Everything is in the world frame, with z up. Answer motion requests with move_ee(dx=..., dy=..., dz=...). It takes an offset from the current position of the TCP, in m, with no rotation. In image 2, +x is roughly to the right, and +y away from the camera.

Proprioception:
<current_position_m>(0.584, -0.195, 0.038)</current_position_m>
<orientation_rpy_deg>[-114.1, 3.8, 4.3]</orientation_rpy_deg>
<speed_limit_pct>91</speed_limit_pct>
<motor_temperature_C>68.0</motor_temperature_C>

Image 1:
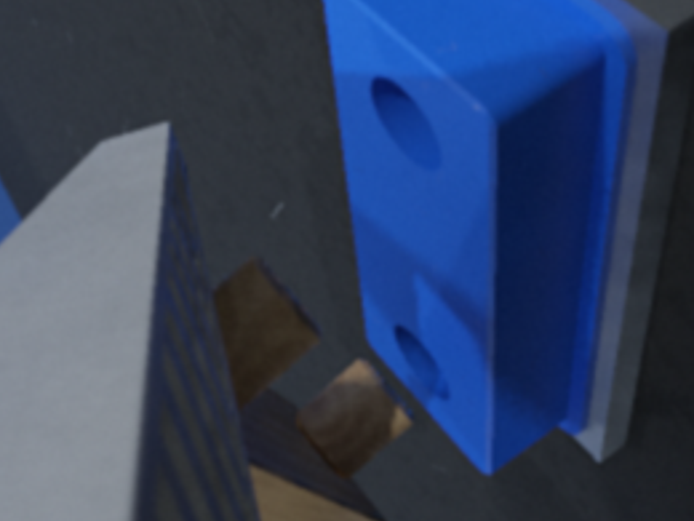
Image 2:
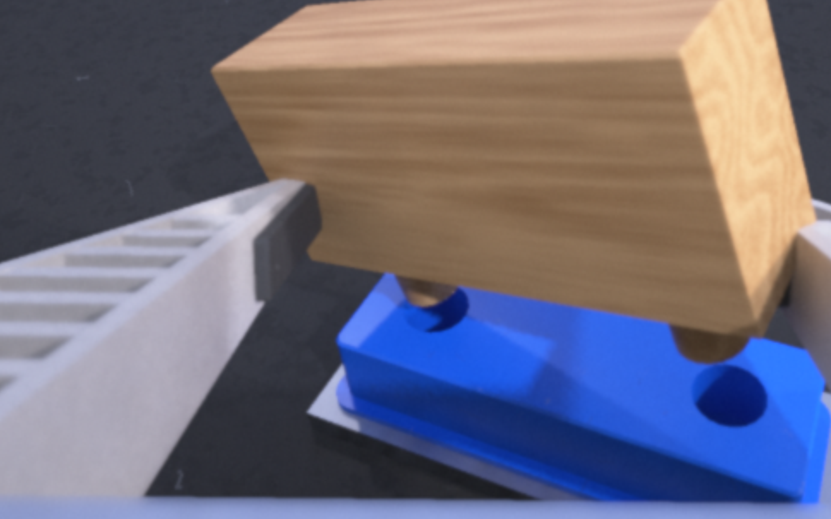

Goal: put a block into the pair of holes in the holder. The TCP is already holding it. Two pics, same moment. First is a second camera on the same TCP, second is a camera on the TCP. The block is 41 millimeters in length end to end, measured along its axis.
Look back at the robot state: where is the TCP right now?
(0.584, -0.195, 0.038)
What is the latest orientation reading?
[-114.1, 3.8, 4.3]
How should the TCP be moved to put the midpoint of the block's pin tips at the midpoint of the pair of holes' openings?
move_ee(dx=0.002, dy=0.004, dz=-0.011)
